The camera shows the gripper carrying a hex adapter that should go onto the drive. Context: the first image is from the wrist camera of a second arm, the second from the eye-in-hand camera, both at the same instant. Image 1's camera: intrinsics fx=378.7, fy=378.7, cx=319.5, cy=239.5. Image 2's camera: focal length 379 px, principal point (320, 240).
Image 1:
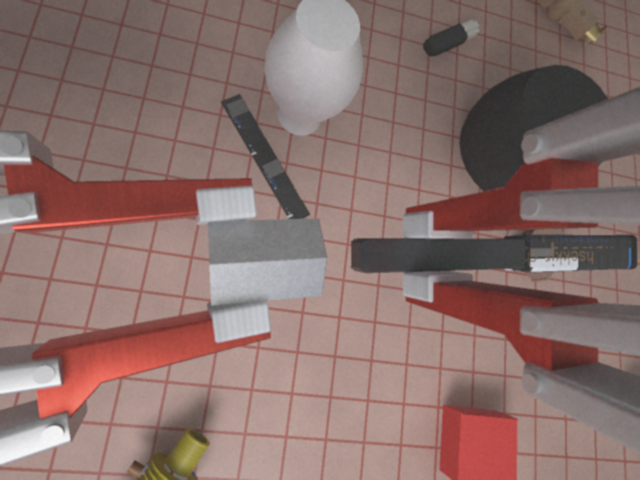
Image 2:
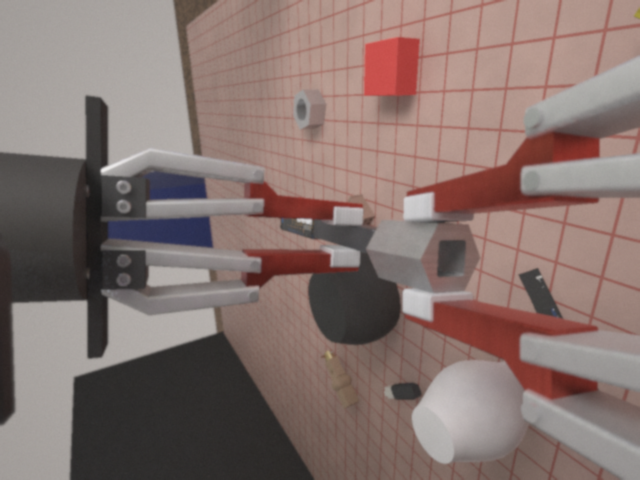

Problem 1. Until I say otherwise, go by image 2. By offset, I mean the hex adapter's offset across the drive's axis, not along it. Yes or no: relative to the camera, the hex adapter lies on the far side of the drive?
No

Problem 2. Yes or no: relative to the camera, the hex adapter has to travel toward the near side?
No

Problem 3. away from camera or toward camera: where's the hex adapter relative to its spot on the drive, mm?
toward camera, 7.3 mm

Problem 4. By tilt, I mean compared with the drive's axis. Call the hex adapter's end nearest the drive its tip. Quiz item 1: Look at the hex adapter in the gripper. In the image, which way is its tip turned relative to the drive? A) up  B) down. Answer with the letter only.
B

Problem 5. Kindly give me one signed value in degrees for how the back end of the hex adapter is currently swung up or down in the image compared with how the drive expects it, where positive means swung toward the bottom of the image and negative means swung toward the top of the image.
-3°

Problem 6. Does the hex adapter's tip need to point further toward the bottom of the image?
No

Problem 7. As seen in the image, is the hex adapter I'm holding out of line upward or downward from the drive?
downward
